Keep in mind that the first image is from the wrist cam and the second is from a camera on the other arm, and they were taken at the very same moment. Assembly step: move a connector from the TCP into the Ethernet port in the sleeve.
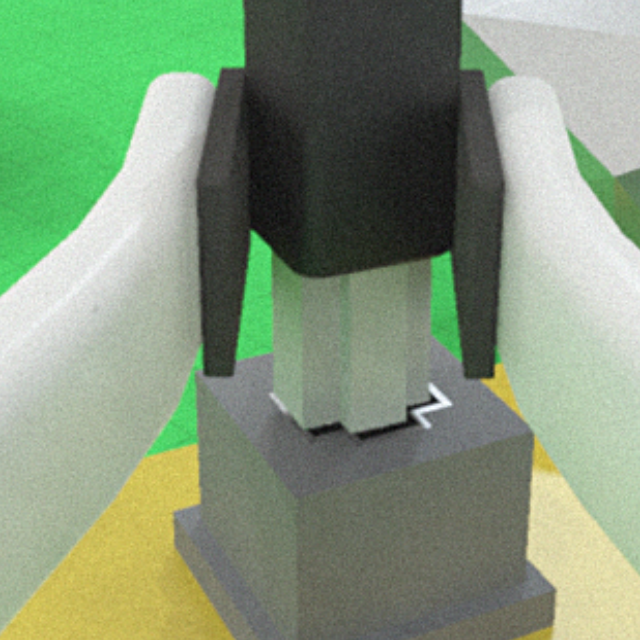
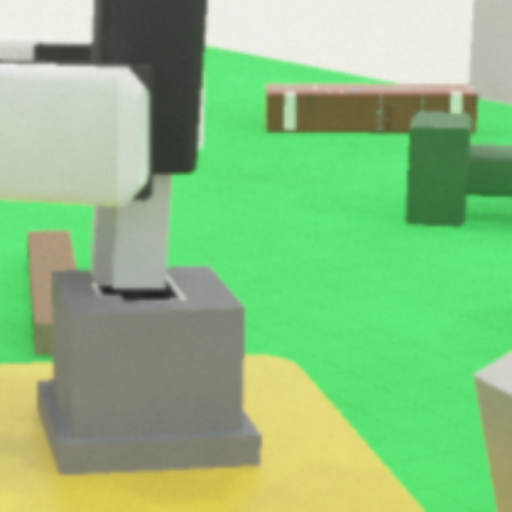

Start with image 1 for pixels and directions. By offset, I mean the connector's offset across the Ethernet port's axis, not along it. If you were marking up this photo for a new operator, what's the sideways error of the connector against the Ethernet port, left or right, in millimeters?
Left, 1 mm

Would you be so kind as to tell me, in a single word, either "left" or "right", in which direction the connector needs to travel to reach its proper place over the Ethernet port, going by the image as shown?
right

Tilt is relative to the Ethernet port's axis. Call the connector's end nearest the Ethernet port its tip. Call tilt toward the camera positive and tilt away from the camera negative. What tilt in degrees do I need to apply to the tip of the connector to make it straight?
-3°

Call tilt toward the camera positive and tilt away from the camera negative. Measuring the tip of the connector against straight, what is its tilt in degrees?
+3°

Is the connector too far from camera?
No

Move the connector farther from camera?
Yes

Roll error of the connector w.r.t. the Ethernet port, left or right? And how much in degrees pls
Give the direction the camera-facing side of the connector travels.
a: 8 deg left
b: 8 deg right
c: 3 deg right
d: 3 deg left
d

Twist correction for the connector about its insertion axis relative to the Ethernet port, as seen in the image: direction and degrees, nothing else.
counterclockwise 3°
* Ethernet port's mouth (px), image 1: (359, 399)
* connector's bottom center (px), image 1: (351, 399)
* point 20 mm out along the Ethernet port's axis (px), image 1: (361, 191)
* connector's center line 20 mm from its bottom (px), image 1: (351, 183)
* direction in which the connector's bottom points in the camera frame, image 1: [0.00, 0.93, 0.37]
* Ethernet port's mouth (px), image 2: (144, 288)
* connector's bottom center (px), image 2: (133, 277)
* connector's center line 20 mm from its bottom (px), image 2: (142, 124)
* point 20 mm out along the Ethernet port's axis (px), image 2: (145, 134)
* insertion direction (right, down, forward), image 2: [0.01, 0.96, 0.27]
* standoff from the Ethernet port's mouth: 1 mm
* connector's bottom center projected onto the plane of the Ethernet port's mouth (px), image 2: (133, 286)
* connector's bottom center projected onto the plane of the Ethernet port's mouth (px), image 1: (351, 410)

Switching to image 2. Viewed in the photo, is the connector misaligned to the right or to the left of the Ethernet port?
Left

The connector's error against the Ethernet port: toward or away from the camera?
Away

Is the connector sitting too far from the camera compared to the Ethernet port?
Yes
